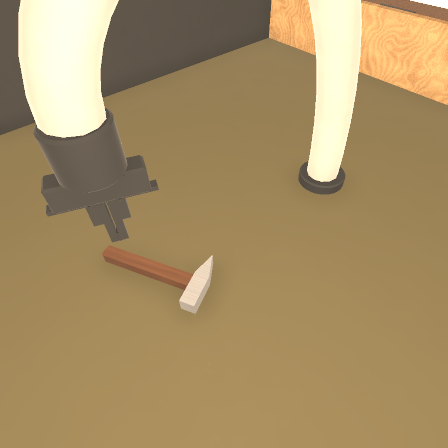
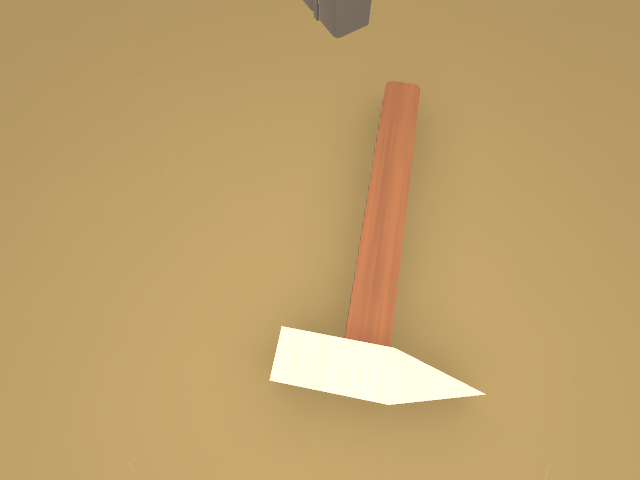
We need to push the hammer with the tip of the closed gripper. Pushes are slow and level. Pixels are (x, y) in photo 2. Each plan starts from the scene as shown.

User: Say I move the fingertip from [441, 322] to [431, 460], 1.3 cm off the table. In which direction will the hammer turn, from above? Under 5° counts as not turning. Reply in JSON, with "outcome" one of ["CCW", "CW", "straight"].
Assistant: {"outcome": "CW"}

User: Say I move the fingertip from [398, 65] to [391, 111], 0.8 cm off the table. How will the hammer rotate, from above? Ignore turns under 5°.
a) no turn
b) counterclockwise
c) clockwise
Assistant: a

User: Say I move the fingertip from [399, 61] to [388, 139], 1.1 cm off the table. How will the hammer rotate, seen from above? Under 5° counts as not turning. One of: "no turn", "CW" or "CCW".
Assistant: no turn

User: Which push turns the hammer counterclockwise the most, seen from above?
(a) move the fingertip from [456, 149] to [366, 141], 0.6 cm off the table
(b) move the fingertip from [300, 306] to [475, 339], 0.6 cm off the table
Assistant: (a)
